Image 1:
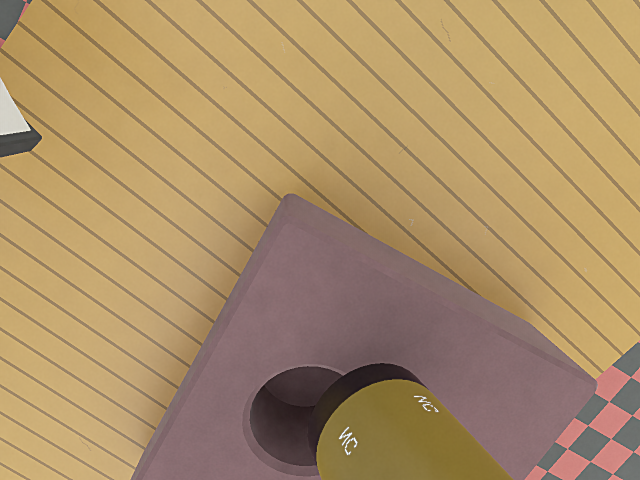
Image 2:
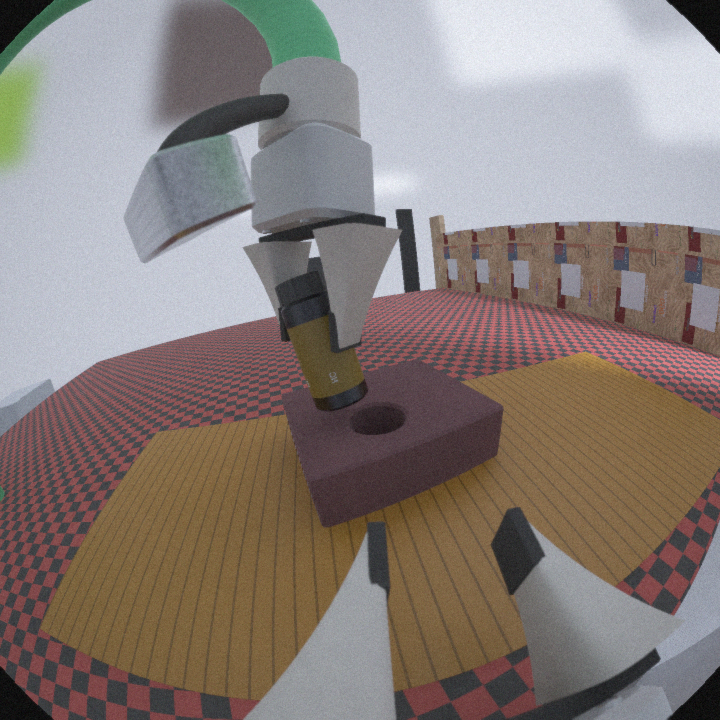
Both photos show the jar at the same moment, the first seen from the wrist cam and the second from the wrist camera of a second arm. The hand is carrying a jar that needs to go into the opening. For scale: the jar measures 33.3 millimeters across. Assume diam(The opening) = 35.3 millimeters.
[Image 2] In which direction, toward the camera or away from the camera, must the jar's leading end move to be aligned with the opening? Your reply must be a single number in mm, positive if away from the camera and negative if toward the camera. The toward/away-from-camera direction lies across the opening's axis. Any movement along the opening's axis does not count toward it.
-1.8

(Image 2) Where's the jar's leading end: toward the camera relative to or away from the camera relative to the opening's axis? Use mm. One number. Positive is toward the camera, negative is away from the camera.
-1.8

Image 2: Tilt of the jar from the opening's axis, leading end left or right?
Right

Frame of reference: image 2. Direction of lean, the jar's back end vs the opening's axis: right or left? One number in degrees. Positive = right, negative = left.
-11

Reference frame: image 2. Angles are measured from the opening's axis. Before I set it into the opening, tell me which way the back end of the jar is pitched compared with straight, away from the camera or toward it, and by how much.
Away from the camera by 10°
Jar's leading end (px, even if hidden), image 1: (366, 417)
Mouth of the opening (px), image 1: (308, 422)
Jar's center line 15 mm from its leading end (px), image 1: (392, 457)
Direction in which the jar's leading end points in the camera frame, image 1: [-0.30, -0.24, 0.92]
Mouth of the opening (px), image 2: (377, 416)
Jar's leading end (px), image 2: (343, 400)
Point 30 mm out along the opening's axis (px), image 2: (371, 372)
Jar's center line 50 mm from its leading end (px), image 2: (314, 321)
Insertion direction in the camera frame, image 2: [0.12, 0.93, 0.34]
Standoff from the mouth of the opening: 13.7 mm
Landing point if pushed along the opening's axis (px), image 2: (346, 419)
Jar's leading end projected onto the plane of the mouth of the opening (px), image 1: (359, 386)
